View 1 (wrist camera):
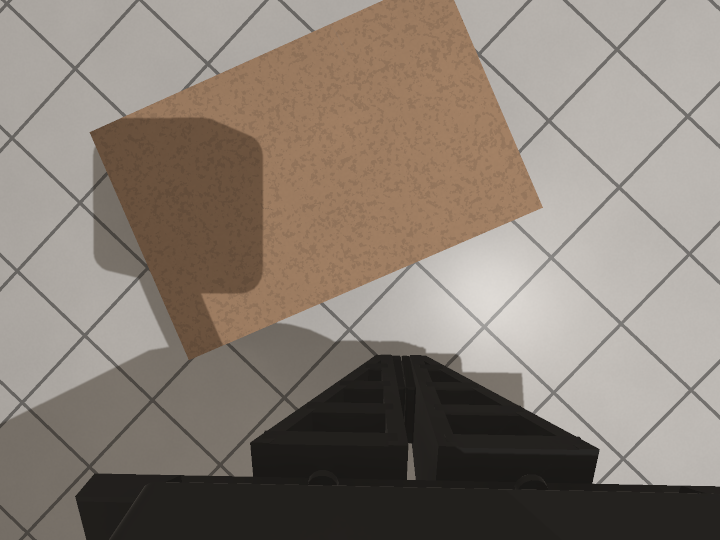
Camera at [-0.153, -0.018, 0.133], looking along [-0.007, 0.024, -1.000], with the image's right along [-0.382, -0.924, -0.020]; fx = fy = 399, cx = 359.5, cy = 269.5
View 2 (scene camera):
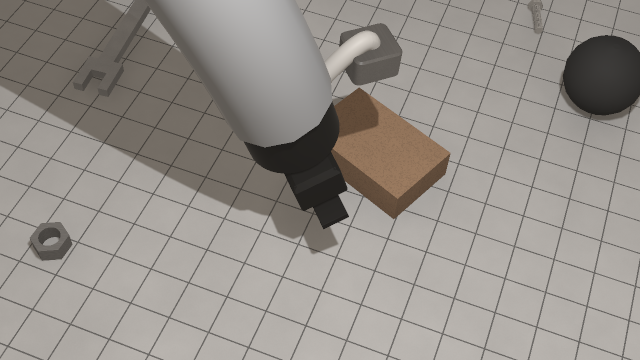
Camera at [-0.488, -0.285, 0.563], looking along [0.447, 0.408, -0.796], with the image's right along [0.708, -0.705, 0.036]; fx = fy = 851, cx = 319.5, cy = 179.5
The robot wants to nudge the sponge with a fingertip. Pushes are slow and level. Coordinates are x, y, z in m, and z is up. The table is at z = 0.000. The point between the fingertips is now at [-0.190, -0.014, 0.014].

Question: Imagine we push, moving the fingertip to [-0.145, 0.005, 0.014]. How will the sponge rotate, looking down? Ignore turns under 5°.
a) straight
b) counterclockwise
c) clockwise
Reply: c
